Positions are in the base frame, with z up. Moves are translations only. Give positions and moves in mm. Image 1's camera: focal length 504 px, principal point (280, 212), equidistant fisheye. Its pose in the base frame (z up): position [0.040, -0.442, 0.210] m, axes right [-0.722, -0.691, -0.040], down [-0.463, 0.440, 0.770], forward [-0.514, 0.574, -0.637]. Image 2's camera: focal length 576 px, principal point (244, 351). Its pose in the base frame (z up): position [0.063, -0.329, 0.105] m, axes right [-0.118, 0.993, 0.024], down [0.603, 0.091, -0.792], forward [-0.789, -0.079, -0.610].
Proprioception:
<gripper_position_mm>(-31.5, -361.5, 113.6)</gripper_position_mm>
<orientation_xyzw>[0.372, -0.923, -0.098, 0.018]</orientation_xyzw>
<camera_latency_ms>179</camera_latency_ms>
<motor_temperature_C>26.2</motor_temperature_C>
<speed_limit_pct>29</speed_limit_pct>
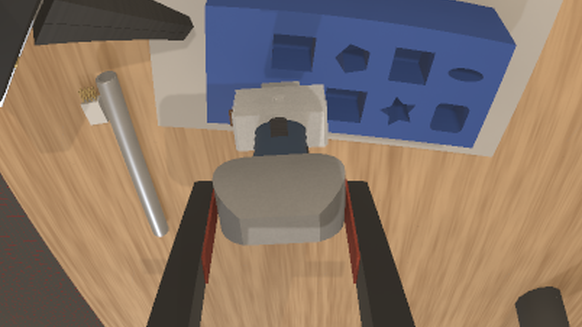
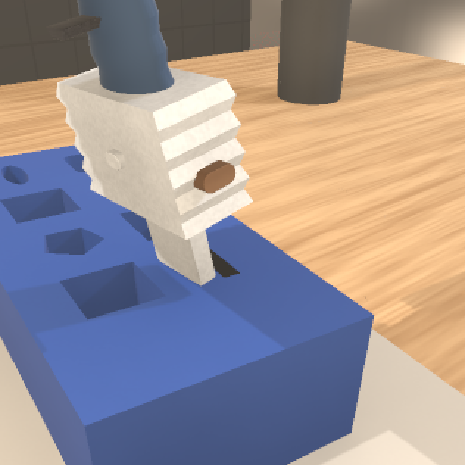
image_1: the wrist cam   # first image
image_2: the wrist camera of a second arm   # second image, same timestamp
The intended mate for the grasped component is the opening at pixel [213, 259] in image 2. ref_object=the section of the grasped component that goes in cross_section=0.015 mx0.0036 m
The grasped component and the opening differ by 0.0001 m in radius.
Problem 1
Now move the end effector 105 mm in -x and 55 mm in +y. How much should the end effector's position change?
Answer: (-105.0, 55.0, 0.0)
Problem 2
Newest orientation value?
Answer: [0.372, -0.923, -0.098, 0.018]
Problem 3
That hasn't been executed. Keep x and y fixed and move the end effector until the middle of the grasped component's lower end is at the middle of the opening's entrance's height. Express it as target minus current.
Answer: (0.0, 0.0, -2.0)
